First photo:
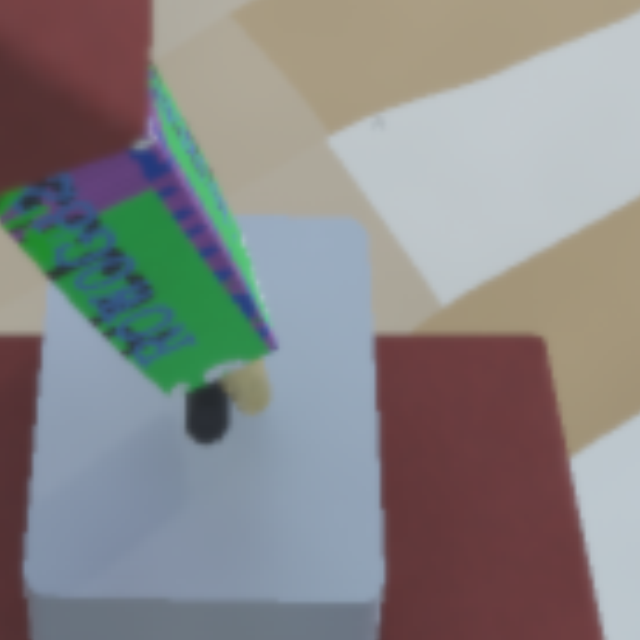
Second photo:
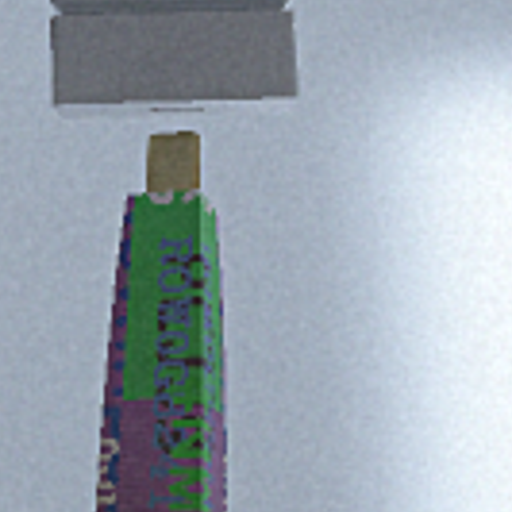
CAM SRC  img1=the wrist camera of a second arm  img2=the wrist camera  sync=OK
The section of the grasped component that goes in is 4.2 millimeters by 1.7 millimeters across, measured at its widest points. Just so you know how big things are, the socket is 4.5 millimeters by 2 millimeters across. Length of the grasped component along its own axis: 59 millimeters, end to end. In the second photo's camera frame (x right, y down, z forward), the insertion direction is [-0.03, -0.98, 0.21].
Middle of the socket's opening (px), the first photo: (207, 392)
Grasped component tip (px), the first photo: (247, 371)
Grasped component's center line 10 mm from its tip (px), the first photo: (171, 264)
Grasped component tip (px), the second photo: (174, 136)
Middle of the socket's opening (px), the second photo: (174, 109)
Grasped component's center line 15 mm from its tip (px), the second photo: (168, 332)
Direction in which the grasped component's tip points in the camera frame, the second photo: [0.02, -0.85, 0.52]
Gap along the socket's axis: 2 mm
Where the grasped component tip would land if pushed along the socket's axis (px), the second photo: (173, 110)
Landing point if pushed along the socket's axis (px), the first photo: (246, 394)
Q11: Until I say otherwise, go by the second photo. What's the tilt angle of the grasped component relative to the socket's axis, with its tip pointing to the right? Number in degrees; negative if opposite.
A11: 3
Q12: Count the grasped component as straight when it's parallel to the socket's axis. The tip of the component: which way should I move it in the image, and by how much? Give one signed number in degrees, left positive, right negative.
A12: 3°
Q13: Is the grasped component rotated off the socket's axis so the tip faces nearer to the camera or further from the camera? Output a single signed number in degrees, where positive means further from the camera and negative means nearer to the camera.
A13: 19
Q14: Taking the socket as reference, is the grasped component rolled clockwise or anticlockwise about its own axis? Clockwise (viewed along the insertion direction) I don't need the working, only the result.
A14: Anticlockwise
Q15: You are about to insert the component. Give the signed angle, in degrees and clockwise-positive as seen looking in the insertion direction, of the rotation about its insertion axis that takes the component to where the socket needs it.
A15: +17°
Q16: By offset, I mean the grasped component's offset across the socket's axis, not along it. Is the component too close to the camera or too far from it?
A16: Too far
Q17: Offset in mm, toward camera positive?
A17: -2 mm
